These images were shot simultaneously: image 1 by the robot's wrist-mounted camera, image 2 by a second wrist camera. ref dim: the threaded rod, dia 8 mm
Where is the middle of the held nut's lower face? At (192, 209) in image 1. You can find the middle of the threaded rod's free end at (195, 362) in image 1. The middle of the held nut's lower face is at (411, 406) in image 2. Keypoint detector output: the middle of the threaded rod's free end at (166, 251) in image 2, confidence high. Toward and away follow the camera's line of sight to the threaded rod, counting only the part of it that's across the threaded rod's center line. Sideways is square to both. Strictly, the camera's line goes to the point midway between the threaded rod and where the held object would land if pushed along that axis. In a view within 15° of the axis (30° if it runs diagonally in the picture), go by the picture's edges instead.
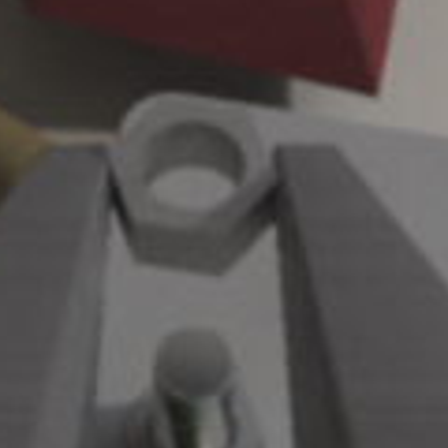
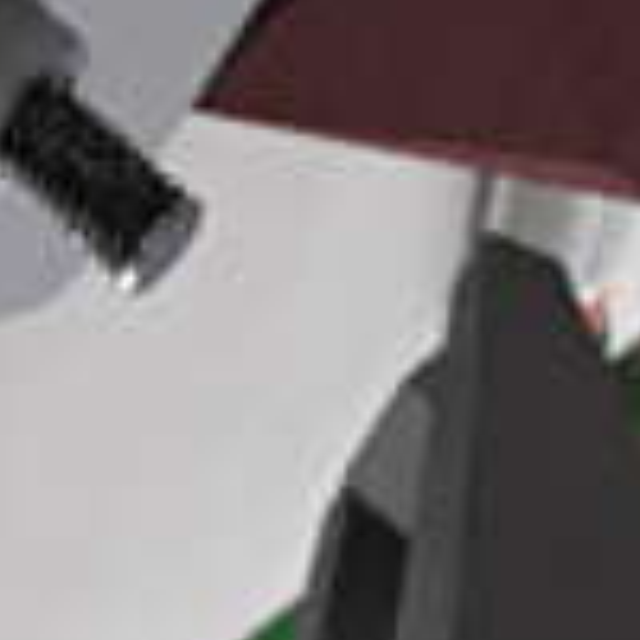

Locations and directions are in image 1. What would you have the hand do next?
Swing the held nut's rear end 2 degrees to the far side, pivoting on its leading end. Shift the held nut 0.7 mm right and 4.6 mm to the near side. Then guide it straight on.
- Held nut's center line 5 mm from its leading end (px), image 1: (192, 176)
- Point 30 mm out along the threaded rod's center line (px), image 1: (202, 170)
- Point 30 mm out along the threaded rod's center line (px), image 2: (523, 575)
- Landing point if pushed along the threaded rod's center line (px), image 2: (206, 224)
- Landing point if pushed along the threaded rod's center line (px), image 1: (188, 319)
